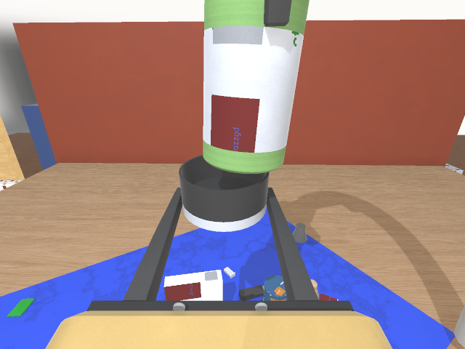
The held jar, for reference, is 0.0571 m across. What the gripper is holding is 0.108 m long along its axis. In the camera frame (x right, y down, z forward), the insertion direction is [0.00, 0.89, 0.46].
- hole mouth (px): (224,168)
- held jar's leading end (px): (242,159)
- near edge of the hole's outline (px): (222,189)
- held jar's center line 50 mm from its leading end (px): (249,84)
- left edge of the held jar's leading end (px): (206,157)
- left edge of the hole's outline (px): (181,168)
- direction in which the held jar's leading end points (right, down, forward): [-0.05, 0.91, 0.41]
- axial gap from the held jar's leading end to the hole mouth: 0.8 cm
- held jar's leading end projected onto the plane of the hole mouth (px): (242,169)
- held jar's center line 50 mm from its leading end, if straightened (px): (245,84)
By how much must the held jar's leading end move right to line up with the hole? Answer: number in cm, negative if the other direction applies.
-1.4
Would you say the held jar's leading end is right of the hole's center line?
yes
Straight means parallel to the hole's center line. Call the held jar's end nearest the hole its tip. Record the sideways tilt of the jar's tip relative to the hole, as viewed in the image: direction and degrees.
Left, 3°
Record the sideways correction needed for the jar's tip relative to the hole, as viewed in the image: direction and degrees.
Right, 3°
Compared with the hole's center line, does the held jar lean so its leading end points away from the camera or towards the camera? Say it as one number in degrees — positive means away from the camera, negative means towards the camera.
-3
